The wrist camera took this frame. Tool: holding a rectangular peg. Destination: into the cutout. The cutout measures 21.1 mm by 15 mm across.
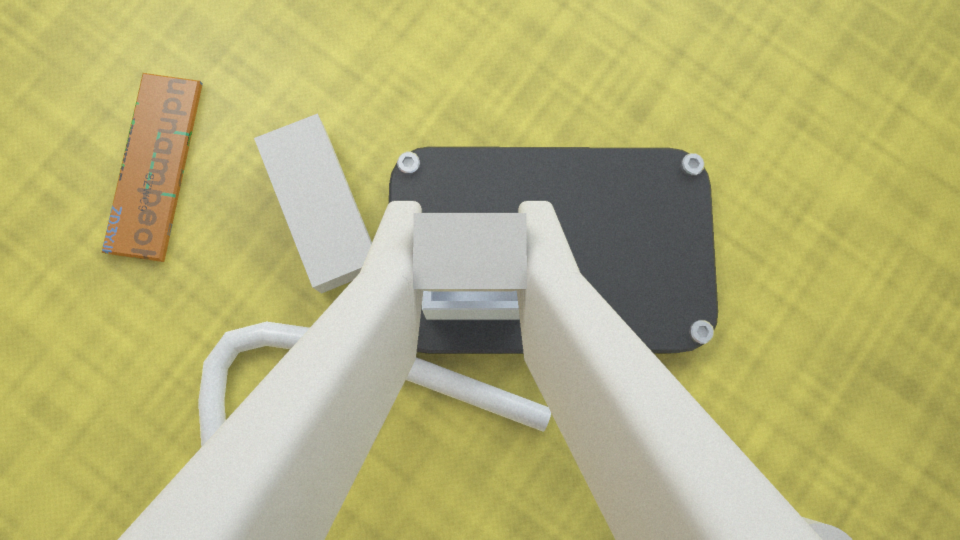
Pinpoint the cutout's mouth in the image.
(475, 269)

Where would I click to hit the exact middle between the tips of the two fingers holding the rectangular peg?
(469, 247)

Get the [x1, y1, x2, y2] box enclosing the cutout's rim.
[431, 238, 520, 300]

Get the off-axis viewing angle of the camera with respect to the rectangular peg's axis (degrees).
3°

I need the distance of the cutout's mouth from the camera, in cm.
16.7 cm

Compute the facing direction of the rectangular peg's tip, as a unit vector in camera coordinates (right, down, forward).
[0.00, 0.04, 1.00]

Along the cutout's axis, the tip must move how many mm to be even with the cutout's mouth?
Unclear from nearly end-on: about 0 to 13 mm. A side view would settle it.

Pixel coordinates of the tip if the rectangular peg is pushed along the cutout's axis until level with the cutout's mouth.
(469, 269)

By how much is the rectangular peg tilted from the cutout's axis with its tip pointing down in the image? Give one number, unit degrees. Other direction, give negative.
-7

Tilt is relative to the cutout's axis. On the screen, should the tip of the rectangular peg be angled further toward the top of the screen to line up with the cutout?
No

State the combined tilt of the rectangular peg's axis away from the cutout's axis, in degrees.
7°
